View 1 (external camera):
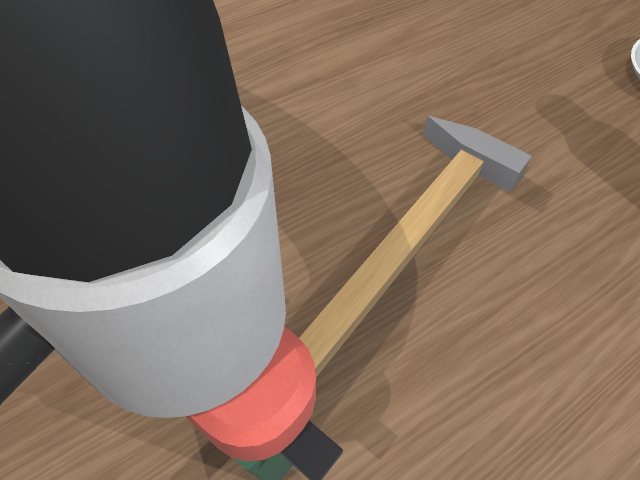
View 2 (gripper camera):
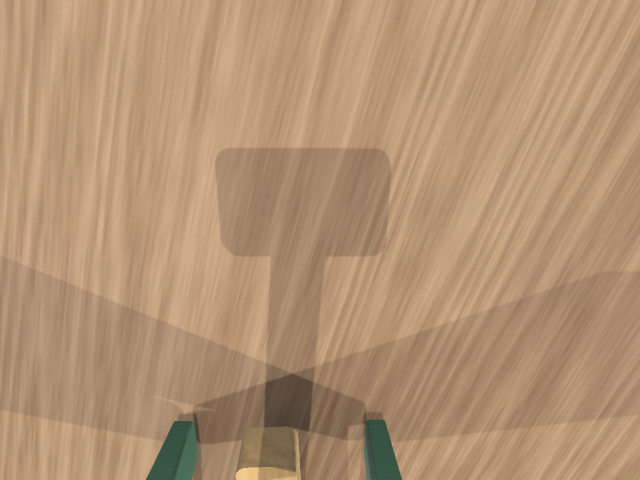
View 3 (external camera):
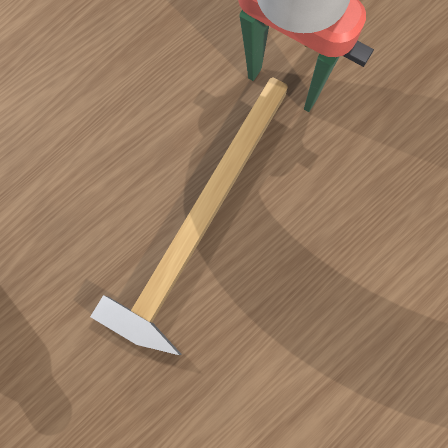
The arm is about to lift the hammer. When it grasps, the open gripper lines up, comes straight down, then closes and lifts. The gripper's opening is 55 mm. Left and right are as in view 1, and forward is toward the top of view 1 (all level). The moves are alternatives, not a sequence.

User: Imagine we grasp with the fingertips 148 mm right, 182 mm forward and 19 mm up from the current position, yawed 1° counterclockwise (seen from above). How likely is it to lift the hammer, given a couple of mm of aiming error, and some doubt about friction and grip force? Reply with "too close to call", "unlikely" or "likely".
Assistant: unlikely

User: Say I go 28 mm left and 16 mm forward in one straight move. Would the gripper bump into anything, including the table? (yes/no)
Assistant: yes

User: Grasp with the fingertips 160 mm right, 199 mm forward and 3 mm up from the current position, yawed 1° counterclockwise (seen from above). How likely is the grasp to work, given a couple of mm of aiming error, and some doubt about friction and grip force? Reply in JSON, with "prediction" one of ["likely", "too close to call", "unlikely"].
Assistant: {"prediction": "unlikely"}

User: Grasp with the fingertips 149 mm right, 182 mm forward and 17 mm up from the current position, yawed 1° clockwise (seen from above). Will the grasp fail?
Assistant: Yes

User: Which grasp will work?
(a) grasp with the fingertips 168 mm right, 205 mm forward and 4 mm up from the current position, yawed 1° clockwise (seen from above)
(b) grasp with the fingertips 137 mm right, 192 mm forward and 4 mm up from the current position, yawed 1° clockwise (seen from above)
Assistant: (b)

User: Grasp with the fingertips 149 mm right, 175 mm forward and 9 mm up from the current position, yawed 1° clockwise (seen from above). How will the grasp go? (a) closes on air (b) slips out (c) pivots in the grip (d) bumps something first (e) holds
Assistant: e

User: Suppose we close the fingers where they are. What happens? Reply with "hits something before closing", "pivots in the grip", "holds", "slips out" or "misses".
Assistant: pivots in the grip
